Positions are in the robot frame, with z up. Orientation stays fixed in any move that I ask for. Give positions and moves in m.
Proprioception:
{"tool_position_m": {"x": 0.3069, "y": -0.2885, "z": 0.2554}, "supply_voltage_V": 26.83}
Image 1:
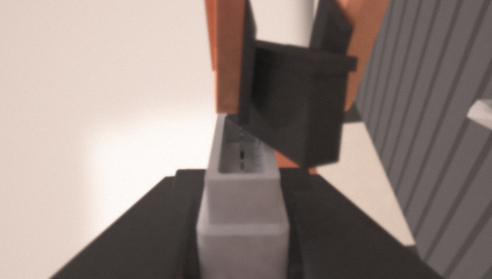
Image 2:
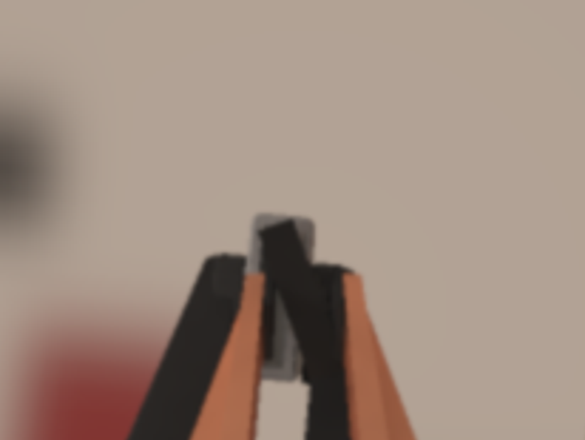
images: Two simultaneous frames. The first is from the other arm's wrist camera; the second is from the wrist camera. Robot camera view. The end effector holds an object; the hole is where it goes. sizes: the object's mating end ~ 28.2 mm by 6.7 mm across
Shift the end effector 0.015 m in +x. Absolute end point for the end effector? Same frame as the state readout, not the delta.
{"x": 0.3219, "y": -0.2885, "z": 0.2554}
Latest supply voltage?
26.83 V
